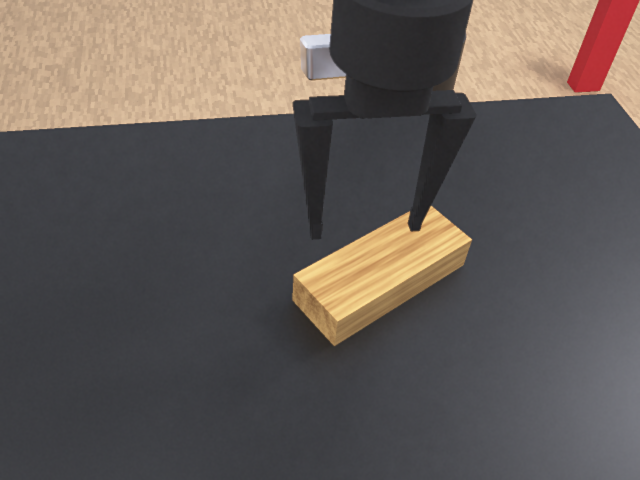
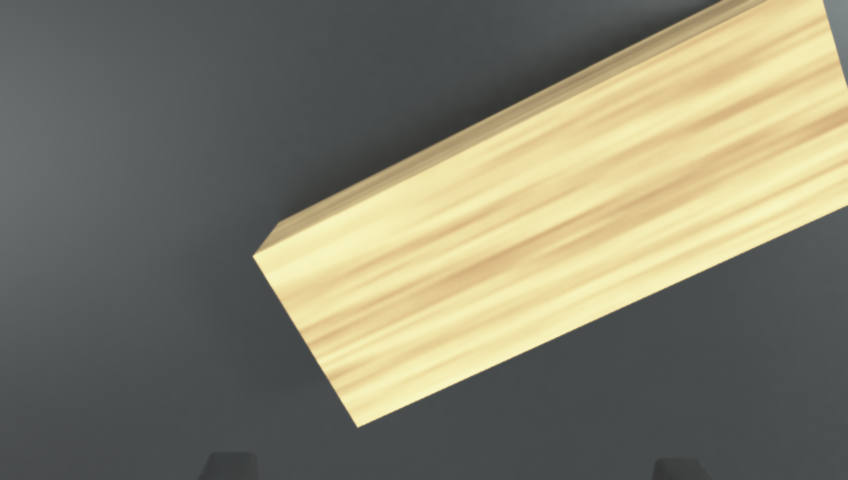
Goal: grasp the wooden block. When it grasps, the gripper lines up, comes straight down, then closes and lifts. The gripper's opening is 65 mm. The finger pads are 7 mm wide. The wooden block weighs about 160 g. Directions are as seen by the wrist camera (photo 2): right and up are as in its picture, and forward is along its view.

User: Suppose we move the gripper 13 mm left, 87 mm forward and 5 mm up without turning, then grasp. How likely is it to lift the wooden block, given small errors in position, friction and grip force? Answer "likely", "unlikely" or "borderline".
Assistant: unlikely

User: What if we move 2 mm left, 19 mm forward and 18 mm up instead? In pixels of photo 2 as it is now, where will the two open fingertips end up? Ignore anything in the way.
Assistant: (274, 343) and (605, 350)

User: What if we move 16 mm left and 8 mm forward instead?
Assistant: (182, 458) and (546, 463)
